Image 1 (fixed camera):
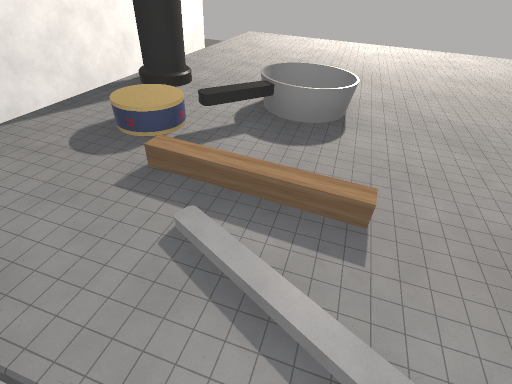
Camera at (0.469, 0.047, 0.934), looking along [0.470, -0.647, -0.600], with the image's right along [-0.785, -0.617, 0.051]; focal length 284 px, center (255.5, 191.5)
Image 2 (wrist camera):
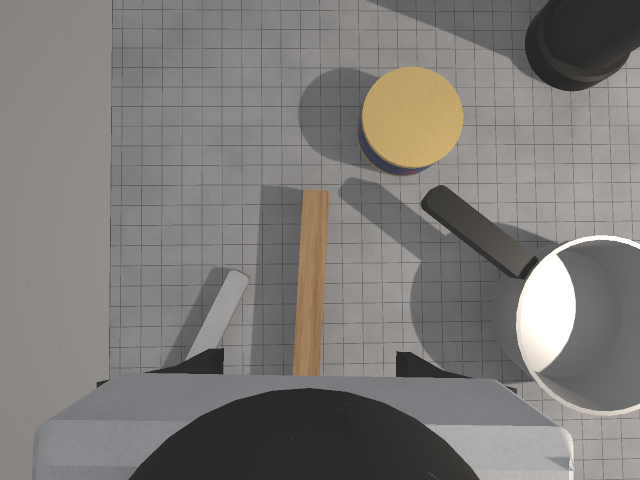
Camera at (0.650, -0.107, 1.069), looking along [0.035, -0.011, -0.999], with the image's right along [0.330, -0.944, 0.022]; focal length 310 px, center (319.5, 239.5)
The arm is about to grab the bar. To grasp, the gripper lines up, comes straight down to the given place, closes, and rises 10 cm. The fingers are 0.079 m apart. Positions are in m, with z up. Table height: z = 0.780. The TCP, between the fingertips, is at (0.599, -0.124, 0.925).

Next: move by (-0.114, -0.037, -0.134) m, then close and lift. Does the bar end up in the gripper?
No.

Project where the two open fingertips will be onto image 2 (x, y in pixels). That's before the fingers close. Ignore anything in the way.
(263, 447) and (353, 448)

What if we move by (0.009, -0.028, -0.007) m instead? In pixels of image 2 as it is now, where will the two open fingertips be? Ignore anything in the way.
(289, 360) and (452, 363)

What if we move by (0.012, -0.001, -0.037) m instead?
(250, 322) and (386, 325)
